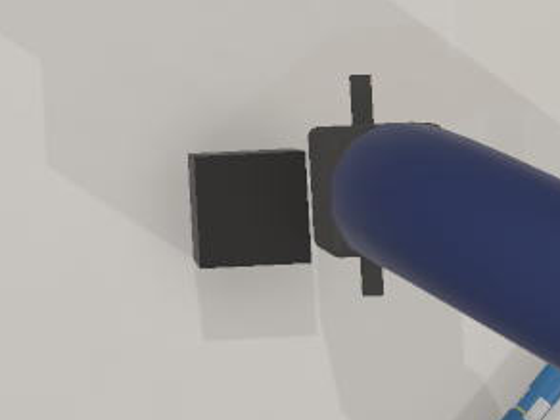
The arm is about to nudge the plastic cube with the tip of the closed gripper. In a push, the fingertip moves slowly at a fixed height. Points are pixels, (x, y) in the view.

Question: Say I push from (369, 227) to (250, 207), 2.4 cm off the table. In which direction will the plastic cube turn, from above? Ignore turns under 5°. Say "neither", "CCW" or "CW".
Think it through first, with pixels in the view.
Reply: In the view, it goes mostly left.
The center of mass is at (247, 206).
The push's line passes through the center of mass.
Pushing left, through the center of mass, slides it with almost no turn.
Answer: neither
